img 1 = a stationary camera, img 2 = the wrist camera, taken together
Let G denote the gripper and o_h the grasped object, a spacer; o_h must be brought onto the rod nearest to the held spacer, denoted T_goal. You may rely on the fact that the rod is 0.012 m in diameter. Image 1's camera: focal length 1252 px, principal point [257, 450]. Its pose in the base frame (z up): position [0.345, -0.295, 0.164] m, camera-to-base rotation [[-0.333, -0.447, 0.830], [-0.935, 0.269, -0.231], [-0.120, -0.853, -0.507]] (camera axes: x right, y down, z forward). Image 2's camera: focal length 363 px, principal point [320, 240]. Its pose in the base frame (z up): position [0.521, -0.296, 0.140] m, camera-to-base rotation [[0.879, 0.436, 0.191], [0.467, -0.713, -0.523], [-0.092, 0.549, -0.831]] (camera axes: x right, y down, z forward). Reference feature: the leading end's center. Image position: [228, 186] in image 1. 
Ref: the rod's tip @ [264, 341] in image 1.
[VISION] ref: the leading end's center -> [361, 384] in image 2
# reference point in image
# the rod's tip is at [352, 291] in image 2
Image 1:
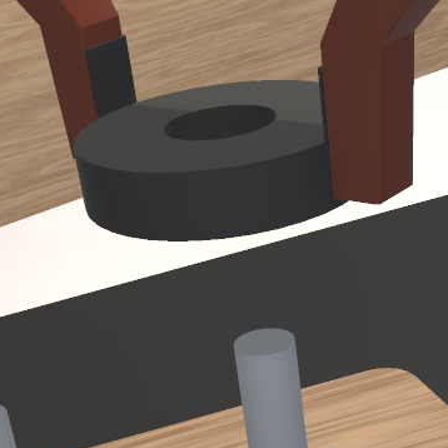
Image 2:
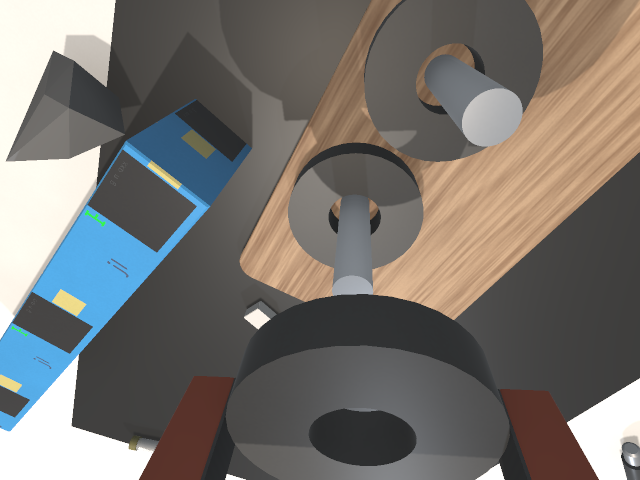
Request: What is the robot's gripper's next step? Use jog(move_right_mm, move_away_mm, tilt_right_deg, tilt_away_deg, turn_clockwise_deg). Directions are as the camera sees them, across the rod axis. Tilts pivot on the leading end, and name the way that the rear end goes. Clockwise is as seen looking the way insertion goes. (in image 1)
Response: jog(2.7, -0.7, 0, 0, 0)
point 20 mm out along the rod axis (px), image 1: [251, 245]
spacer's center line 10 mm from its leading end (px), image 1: [221, 132]
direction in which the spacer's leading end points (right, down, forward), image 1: [0.12, 0.85, 0.51]
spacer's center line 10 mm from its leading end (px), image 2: [361, 429]
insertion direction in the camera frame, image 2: [0.09, -0.55, 0.83]
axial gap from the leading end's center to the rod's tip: 31 mm
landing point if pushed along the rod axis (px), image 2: [361, 288]
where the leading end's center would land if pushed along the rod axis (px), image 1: [250, 342]
